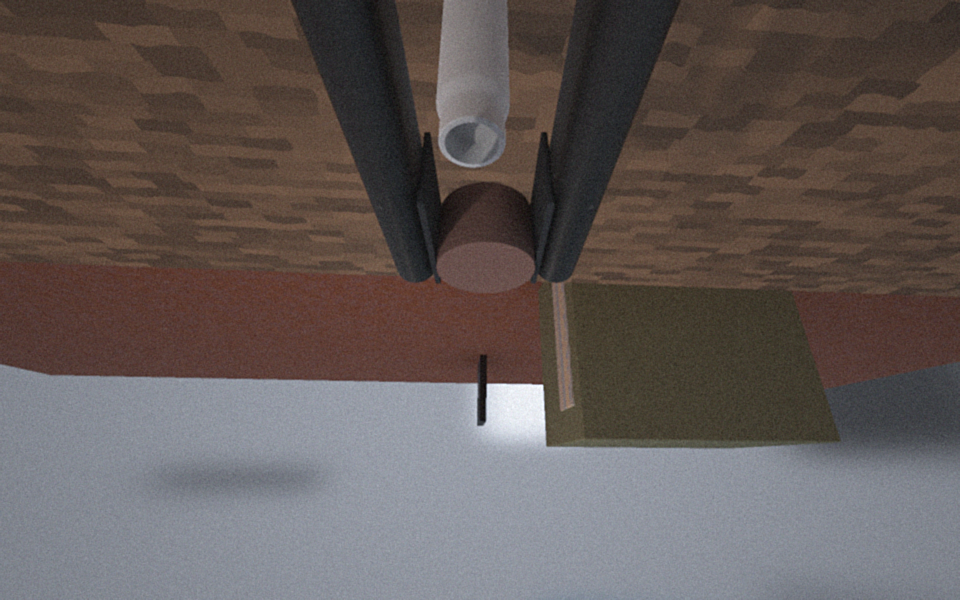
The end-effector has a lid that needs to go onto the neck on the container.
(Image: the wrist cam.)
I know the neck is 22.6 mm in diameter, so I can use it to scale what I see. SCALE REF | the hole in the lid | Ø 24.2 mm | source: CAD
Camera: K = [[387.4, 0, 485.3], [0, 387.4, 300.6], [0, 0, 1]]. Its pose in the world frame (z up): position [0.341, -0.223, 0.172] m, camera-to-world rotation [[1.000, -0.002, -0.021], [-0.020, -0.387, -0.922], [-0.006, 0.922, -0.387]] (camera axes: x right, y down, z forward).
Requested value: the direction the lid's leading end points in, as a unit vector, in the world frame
[-0.01, -0.06, -1.00]

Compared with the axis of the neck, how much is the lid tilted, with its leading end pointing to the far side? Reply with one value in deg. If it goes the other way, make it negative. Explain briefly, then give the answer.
Leading end at [485, 213]
20 mm back along its center line: [485, 269]
If it were straight, that would be at [485, 271]
The difference has a component of 2.0 px to the near side
At about 1.6 px/mm, that's 2.0 / 1.6 = 1.2 mm
Its back end leans asin(1.2 / 20) = 3° that way, so its leading end points to the far side
=> 3

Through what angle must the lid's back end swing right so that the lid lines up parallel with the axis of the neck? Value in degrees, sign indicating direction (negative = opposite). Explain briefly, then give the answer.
Leading end at [485, 213]
20 mm back along its center line: [485, 269]
If it were straight, that would be at [485, 271]
The difference has a component of 0.3 px right
At about 3.46 px/mm, that's 0.3 / 3.46 = 0.1 mm
Its back end leans asin(0.1 / 20) = 0° that way
=> 0

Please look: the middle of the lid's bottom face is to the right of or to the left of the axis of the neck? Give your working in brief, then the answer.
Leading end at [485, 213], neck at [471, 144]
Gap along the axis ≈ 27.9 mm
Pushed straight on, it lands at [486, 145]
Its miss has a component of 14.3 px right
Scale that way ≈ 2.96 px/mm
Offset = 14.3 / 2.96 = 4.8 mm
=> Right

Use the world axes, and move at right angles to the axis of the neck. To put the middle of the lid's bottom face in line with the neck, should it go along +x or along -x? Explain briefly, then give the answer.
Move right ≈ -4.8 mm, along [1.00, -0.05, 0.00]
Move to the far side ≈ 0.0 mm, along [-0.05, -1.00, 0.00]
x: -4.8 × 1.0 + 0.0 × -0.05 = -4.8 mm
=> -x
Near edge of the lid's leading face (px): [487, 181]
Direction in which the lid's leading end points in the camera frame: [0.00, -0.90, 0.44]
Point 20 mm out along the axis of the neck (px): [470, 192]
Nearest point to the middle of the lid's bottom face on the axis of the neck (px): [470, 213]
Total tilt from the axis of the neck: 4 deg
